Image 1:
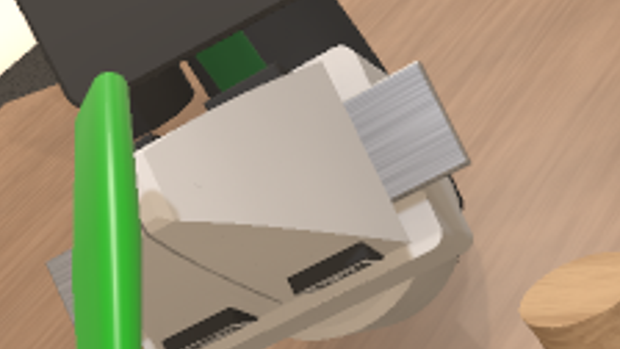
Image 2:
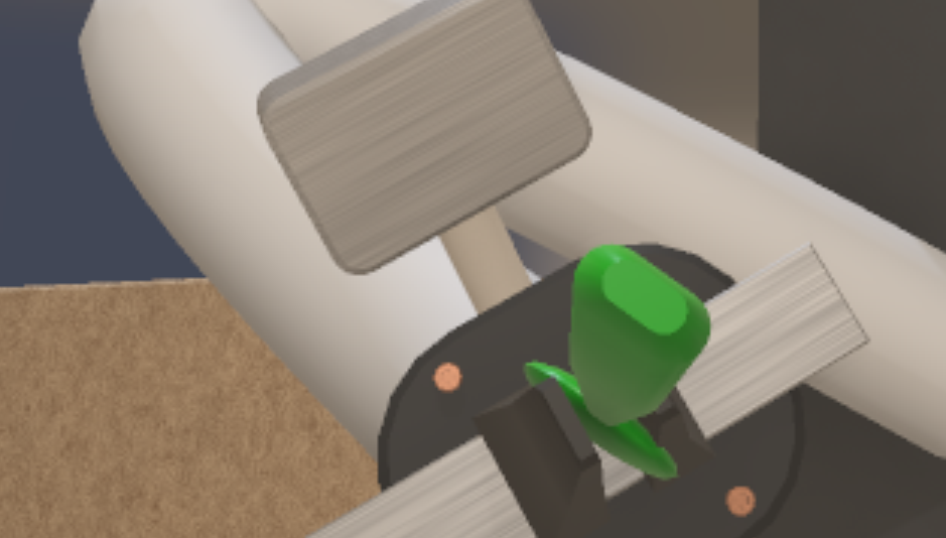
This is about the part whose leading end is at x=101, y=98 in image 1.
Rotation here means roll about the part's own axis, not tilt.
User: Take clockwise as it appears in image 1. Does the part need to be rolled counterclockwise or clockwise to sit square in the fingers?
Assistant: counterclockwise
